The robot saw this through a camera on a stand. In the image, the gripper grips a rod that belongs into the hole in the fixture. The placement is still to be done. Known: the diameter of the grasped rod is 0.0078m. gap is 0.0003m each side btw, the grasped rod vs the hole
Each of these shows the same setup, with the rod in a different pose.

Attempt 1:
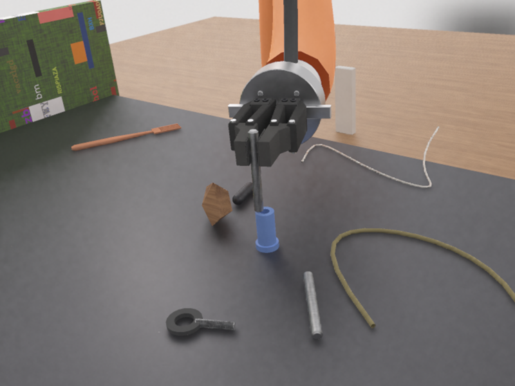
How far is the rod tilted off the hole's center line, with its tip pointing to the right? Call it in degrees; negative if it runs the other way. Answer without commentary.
-1

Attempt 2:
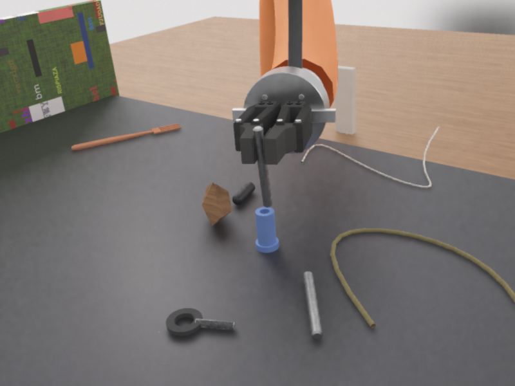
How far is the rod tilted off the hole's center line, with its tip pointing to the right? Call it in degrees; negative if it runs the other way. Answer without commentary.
+2

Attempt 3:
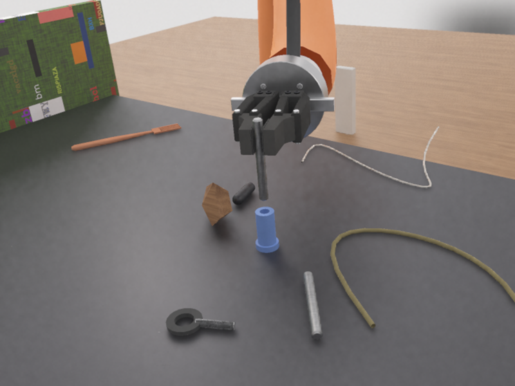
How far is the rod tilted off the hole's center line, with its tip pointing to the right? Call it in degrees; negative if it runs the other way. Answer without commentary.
0

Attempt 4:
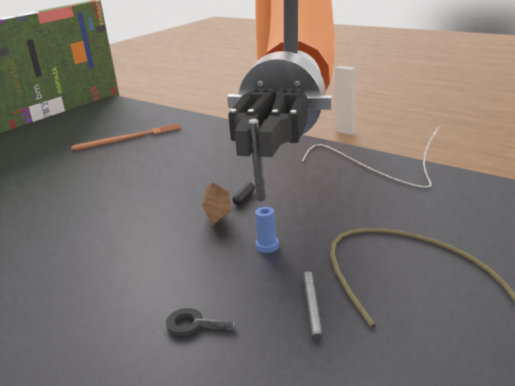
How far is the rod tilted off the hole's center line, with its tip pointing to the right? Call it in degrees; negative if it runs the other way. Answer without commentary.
+1

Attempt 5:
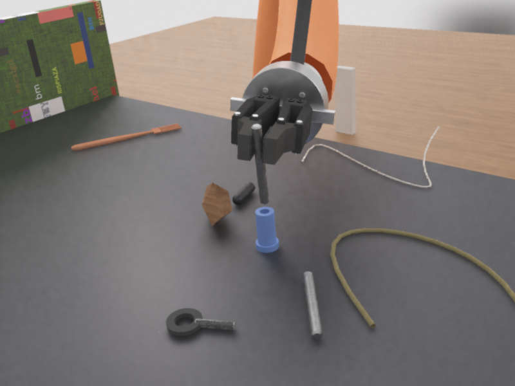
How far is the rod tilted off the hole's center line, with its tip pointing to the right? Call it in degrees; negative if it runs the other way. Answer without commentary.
+1

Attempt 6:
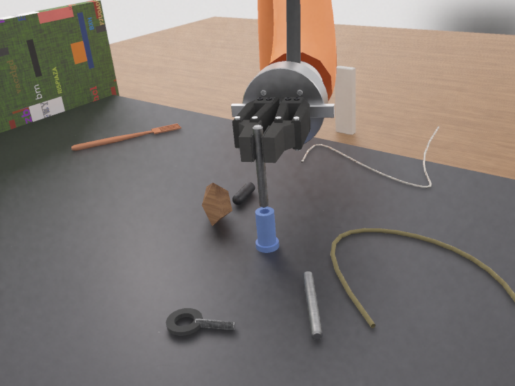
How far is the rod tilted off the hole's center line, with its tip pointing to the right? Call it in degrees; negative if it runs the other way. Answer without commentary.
0

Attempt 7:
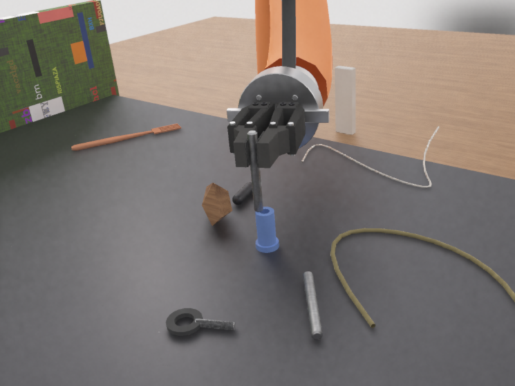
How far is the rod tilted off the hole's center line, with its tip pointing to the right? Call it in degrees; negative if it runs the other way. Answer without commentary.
0
